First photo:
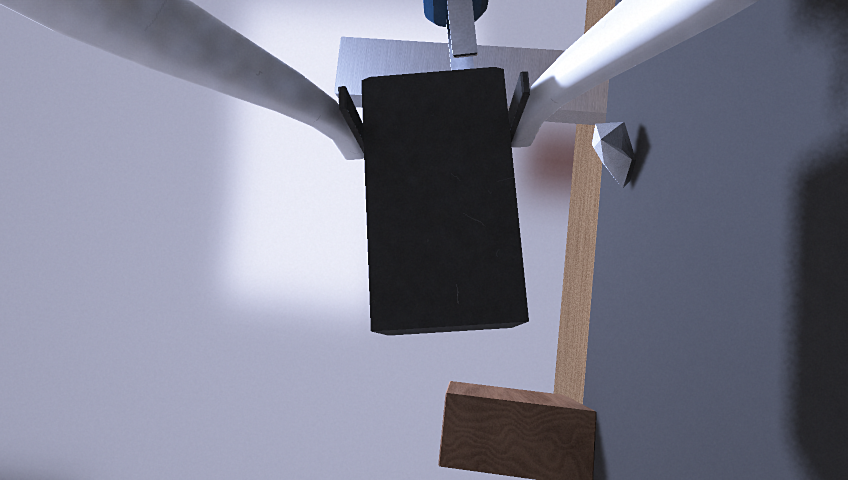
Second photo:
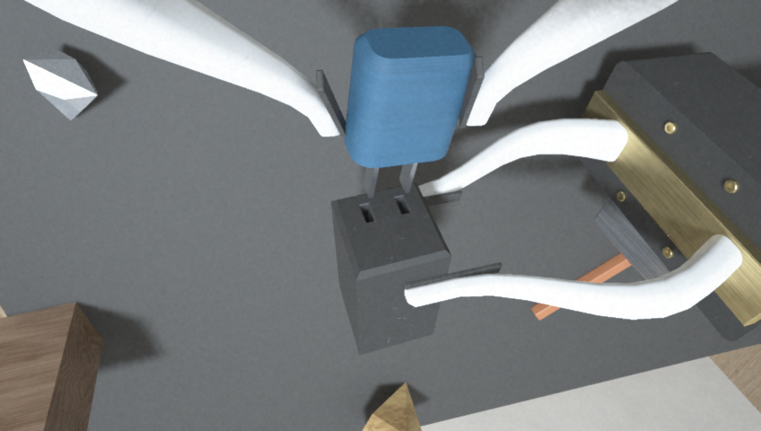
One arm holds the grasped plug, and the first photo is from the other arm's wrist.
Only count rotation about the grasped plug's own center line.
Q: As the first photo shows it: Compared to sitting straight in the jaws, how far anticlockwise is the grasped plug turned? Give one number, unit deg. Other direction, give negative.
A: -17
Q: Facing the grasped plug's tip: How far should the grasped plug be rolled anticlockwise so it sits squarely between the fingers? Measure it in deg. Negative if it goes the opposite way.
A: 17
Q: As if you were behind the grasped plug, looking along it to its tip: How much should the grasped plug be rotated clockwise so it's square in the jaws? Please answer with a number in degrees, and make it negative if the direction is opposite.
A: 17
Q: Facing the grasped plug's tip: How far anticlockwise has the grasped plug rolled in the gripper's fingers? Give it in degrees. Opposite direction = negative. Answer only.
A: -17
